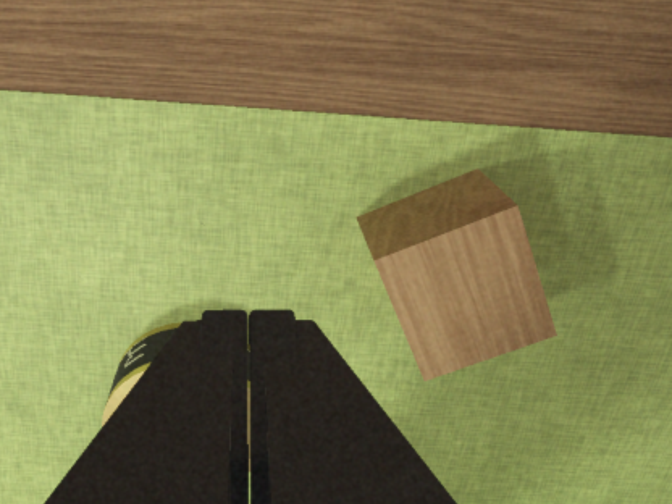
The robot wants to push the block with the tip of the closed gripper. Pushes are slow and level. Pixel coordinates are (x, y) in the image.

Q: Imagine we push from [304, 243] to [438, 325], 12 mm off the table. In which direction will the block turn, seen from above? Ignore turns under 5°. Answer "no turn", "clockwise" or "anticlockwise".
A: anticlockwise

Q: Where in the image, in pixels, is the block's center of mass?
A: [451, 273]

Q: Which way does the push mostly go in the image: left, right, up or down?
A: right
